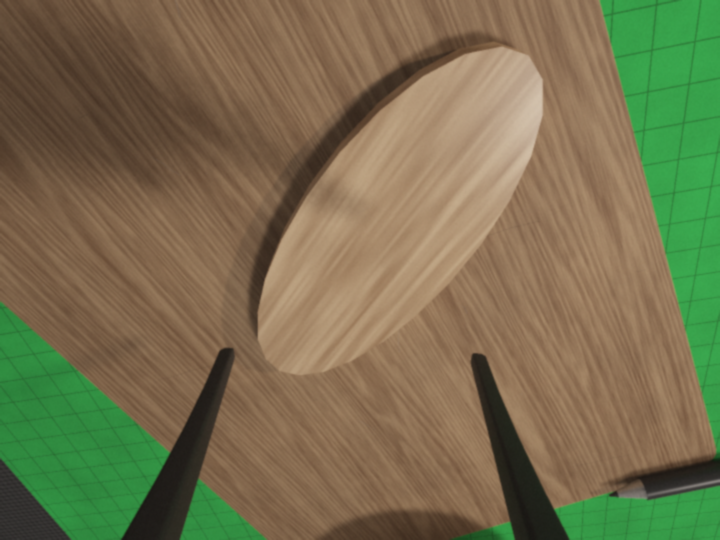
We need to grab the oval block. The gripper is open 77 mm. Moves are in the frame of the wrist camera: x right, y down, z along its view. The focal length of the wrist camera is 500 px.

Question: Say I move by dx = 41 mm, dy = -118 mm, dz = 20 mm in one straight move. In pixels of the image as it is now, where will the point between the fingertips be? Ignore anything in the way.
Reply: [465, 24]

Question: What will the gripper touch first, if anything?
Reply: Nothing
